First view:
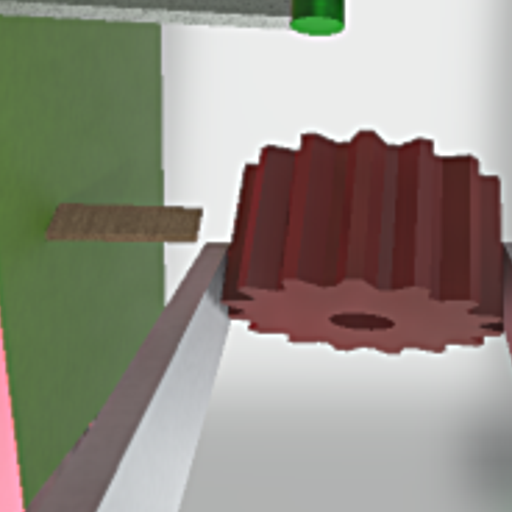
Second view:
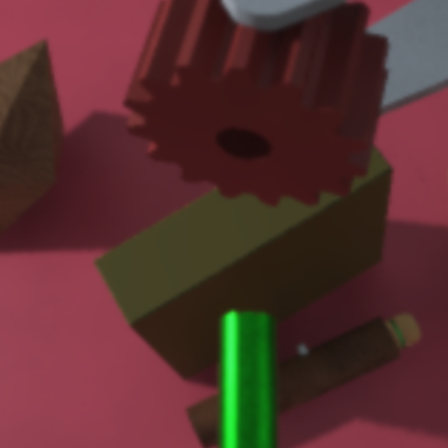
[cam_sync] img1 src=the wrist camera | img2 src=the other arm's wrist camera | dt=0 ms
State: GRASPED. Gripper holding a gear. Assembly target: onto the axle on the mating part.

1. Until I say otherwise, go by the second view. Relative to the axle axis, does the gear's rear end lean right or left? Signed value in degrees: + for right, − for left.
14

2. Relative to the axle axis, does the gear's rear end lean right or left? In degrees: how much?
14 degrees right

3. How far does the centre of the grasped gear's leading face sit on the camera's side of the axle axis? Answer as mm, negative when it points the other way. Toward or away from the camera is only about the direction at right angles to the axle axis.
8

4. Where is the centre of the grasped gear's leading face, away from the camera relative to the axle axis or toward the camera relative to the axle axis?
Toward

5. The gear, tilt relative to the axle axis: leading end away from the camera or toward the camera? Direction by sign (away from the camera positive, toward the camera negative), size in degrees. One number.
-4

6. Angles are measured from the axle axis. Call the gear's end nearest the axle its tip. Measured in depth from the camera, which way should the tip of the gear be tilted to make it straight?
Away from the camera

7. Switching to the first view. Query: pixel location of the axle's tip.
(317, 26)

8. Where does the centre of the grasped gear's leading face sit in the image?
(372, 188)

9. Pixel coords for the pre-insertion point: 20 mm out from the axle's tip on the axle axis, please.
(311, 170)

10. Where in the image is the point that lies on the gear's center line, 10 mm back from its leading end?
(366, 264)

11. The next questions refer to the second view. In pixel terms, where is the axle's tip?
(248, 320)

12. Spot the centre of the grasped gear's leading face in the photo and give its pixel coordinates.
(244, 145)

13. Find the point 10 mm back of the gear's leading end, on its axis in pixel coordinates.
(261, 84)

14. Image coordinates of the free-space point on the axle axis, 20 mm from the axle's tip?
(248, 184)

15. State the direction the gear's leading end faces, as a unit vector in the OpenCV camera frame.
[-0.23, 0.89, -0.38]

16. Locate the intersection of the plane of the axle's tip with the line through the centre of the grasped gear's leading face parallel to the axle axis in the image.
(243, 303)

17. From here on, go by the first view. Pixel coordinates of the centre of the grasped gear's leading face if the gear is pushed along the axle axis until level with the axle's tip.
(373, 29)

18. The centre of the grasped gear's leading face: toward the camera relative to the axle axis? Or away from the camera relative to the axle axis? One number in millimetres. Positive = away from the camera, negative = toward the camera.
0
